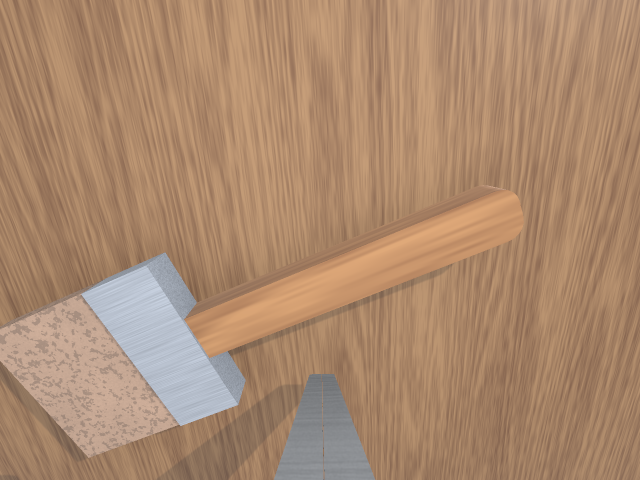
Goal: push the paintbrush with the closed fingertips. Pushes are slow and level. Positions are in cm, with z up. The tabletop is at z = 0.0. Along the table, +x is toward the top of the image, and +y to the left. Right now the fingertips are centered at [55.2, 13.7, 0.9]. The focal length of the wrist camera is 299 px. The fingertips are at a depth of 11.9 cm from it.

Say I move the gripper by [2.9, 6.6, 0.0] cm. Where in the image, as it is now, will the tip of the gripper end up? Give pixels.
[140, 316]

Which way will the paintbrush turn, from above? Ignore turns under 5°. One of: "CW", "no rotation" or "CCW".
no rotation

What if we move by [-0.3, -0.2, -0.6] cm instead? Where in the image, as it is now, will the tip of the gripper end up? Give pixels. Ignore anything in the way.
[326, 375]
